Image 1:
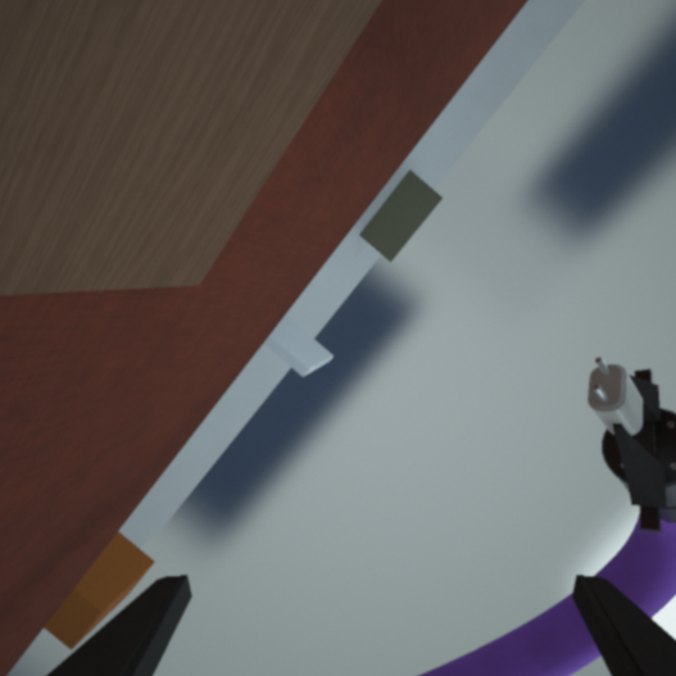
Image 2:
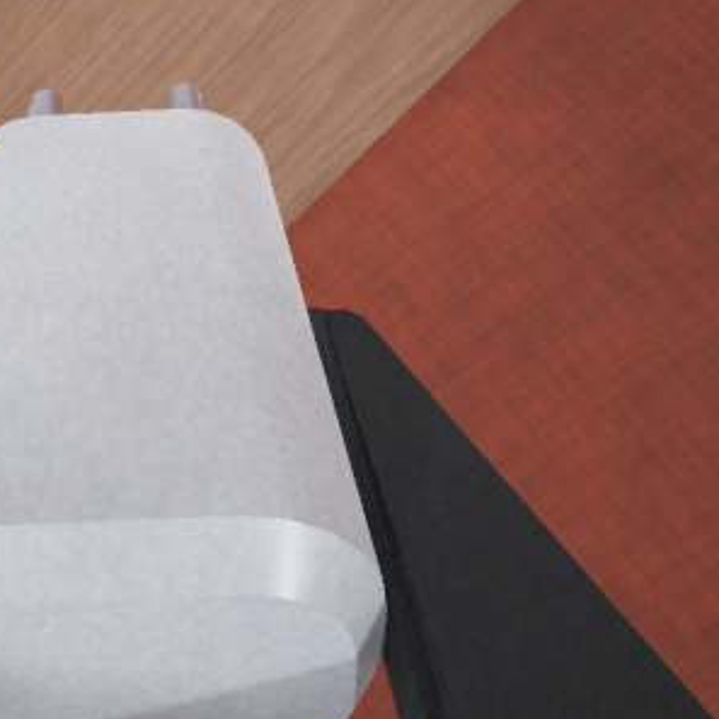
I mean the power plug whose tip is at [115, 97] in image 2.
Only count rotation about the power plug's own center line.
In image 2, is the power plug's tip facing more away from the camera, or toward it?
away

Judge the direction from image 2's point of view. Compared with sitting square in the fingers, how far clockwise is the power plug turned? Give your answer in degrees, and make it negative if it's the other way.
-3.3
